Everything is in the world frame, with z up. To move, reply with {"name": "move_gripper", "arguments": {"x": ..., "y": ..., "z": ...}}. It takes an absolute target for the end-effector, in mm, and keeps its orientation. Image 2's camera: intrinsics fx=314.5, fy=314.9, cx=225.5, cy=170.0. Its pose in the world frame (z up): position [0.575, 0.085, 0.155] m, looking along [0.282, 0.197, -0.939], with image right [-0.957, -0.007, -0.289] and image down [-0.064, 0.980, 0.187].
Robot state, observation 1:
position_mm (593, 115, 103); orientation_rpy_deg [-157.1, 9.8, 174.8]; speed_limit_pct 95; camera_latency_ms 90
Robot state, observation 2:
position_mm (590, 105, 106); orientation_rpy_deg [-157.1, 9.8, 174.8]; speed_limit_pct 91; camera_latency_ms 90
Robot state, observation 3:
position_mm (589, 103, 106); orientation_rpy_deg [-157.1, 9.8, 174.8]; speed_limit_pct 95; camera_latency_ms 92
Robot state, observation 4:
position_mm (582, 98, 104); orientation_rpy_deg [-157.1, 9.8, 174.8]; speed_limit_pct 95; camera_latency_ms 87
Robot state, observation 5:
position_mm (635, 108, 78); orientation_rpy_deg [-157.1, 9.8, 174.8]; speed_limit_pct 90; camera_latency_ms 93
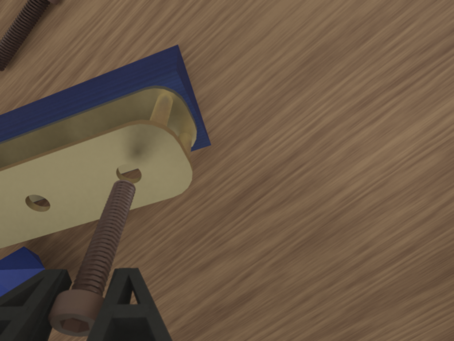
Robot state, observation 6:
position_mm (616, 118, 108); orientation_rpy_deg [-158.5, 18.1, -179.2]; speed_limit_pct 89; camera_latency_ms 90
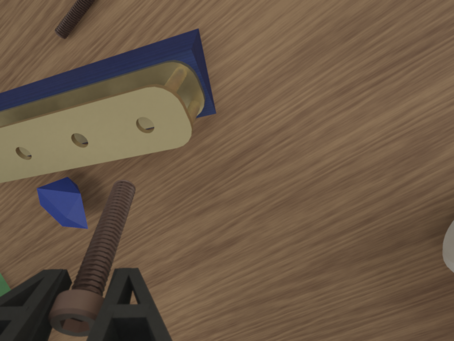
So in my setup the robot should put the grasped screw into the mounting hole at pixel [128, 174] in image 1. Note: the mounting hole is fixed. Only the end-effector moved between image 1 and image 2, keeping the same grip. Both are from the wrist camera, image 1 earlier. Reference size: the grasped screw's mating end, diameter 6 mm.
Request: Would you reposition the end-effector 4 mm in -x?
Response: {"name": "move_gripper", "arguments": {"x": 612, "y": 118, "z": 108}}
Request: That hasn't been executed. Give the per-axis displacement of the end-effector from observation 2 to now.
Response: (26, 13, 2)
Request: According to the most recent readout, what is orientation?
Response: [-158.5, 18.1, -179.2]
